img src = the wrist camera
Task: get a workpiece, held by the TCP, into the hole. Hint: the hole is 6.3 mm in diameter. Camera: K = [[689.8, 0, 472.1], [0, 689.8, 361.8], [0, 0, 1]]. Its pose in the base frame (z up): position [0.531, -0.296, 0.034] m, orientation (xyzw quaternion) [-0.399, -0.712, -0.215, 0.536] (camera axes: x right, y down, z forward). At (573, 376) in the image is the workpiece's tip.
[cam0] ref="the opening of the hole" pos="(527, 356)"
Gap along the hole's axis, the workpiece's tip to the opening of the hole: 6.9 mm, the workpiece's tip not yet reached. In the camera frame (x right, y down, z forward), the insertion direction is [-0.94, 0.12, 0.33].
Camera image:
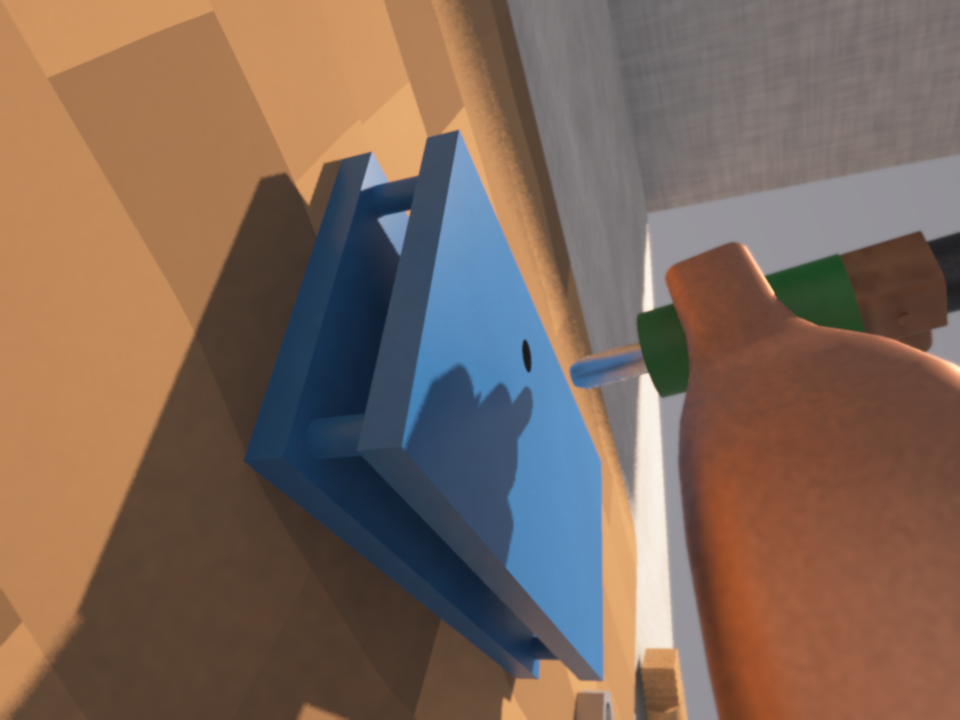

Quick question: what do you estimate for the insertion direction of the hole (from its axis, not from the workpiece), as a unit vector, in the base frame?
[0.00, 0.00, -1.00]

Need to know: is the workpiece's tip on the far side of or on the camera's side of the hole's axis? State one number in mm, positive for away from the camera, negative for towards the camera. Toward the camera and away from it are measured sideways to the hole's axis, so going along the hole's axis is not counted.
6

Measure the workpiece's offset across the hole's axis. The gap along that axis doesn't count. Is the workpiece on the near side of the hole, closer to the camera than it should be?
No

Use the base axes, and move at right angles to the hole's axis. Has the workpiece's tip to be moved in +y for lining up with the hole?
no

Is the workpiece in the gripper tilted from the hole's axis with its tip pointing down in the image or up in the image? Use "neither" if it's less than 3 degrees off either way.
down

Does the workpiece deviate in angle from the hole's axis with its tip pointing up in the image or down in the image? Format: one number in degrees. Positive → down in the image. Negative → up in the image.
8

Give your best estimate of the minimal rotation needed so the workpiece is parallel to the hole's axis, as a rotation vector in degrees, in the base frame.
[-10, 3, 0]

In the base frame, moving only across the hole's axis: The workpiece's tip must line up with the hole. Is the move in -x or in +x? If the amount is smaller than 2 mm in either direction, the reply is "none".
none

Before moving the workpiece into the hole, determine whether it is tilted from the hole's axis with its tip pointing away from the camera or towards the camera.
away

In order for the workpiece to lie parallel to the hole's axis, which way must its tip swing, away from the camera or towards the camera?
towards

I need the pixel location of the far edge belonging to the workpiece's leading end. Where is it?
(576, 375)

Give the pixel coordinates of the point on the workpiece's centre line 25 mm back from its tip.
(708, 339)

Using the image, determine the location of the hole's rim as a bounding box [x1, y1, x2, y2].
[522, 339, 531, 372]

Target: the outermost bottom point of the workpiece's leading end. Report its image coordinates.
(576, 386)

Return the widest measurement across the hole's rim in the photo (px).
34

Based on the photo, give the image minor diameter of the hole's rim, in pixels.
9

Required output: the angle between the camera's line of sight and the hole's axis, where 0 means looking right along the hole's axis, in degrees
75

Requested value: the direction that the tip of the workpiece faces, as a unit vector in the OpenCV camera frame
[-0.87, 0.26, 0.42]

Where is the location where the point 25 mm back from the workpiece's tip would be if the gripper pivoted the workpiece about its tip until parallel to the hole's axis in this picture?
(713, 360)

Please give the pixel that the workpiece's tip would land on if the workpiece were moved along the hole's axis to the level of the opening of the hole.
(538, 380)
